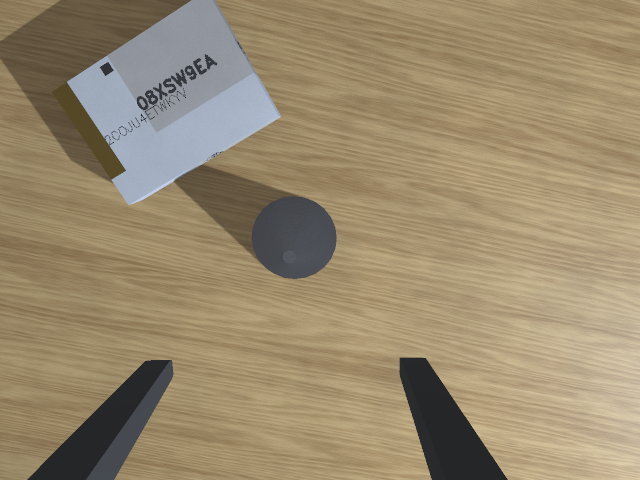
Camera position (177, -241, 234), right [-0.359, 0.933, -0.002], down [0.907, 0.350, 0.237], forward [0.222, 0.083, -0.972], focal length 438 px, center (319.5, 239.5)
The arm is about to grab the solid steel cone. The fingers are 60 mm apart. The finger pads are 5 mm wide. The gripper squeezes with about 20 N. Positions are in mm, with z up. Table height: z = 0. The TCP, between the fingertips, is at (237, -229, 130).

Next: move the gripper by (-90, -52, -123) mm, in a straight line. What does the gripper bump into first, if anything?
The deck of cards

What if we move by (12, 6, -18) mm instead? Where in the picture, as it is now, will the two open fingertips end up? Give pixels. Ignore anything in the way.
(198, 376) and (391, 374)

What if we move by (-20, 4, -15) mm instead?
(223, 286) and (431, 284)

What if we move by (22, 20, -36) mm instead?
(243, 383) and (410, 382)

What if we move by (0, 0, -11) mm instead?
(185, 346) and (392, 344)

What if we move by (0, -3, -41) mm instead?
(201, 303) and (370, 301)

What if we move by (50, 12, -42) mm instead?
(201, 428) and (356, 426)

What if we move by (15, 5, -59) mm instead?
(222, 327) and (370, 325)

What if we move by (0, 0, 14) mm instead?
(153, 398) and (409, 395)
